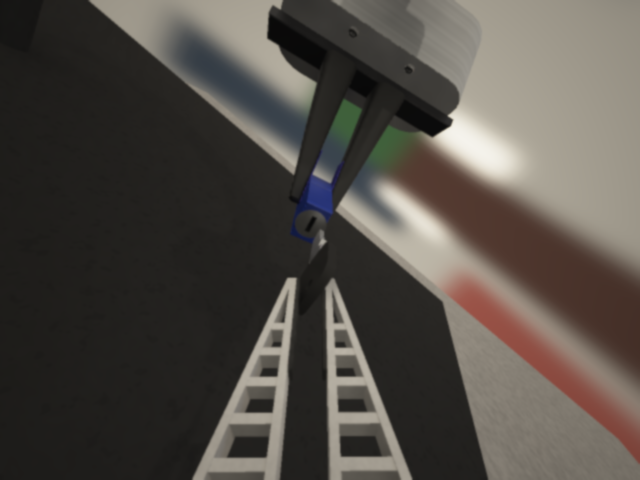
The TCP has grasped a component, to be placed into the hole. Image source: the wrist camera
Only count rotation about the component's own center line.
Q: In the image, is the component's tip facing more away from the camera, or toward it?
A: Away
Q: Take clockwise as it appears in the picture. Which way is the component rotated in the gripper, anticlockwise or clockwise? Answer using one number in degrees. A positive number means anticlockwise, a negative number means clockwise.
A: -32
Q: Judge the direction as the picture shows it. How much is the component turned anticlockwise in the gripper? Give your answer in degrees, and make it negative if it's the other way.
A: -32
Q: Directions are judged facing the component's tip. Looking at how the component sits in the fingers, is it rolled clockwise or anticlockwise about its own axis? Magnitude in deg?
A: Anticlockwise, 32°
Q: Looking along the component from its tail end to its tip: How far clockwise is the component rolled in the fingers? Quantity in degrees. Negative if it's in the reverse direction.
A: +32
